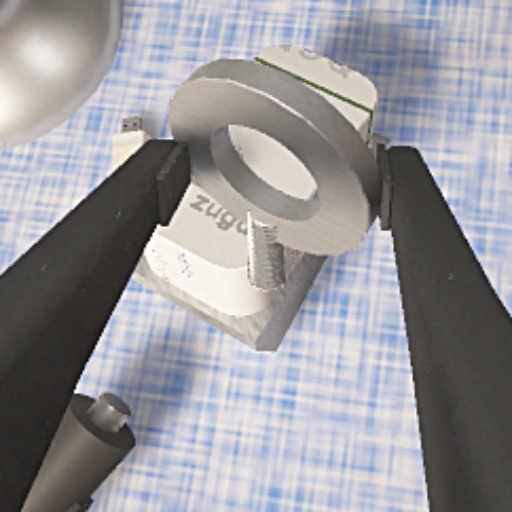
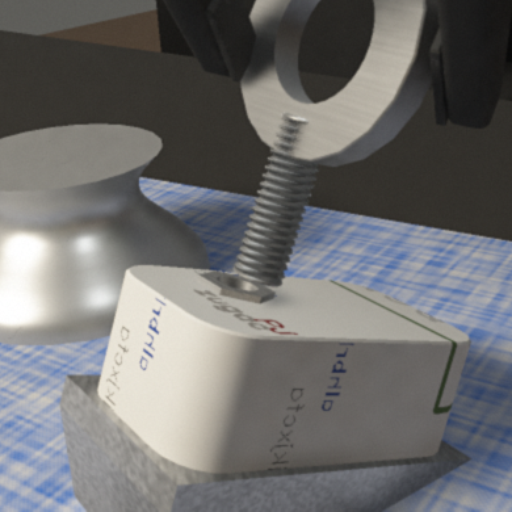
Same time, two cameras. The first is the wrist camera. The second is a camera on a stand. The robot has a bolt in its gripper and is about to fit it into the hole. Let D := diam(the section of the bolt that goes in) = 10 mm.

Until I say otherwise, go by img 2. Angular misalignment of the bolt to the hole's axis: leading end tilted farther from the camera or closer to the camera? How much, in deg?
0.9° farther
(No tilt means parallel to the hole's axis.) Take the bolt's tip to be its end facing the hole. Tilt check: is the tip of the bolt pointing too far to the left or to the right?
left
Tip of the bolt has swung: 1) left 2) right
1
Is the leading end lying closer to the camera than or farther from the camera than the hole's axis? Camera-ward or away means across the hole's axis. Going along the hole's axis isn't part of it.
closer
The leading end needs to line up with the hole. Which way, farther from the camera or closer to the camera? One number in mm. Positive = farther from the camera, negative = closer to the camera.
46.5
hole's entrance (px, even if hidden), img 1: [212, 165]
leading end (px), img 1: [267, 274]
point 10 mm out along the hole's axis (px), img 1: [208, 144]
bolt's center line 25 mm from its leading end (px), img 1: [270, 221]
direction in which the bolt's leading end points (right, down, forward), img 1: [-0.14, 0.59, 0.79]
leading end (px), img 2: [257, 277]
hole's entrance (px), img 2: [237, 283]
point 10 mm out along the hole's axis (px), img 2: [247, 244]
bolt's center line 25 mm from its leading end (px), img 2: [298, 149]
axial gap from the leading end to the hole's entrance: 12.8 mm
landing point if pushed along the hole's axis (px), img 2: [240, 341]
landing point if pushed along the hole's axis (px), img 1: [268, 296]
